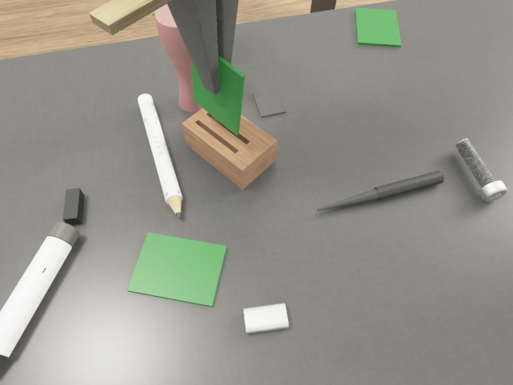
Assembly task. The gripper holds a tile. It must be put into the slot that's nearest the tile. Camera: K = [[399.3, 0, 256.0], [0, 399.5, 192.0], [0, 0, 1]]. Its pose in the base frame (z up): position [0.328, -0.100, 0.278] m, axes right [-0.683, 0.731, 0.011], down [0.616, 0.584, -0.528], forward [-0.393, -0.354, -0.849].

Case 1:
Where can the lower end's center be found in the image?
(216, 117)
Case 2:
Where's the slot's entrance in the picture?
(216, 136)
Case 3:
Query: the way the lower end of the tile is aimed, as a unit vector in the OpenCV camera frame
[-0.10, 0.46, 0.88]
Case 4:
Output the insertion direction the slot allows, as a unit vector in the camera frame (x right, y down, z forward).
[-0.01, 0.53, 0.85]
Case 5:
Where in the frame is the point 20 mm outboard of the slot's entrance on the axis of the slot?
(214, 119)
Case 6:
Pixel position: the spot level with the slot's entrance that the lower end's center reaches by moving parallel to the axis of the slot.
(217, 134)
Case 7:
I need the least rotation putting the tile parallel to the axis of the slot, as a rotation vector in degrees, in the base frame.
[6, 0, 0]
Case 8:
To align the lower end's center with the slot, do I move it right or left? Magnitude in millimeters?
1 mm left
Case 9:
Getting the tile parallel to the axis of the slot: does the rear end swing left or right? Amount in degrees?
4° left
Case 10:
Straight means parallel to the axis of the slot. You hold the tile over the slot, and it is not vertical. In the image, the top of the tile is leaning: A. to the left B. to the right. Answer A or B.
B
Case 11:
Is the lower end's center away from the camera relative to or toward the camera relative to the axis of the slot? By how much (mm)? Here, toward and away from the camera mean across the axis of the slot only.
1 mm away
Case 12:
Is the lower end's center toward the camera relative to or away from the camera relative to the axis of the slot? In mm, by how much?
1 mm away
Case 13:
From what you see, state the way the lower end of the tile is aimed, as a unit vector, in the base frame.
[0.01, -0.11, -0.99]
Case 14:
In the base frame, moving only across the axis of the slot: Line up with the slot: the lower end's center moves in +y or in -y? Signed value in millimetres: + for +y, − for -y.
0
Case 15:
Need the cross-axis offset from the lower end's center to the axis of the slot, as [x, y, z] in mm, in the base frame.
[2.0, 0.2, 0.0]
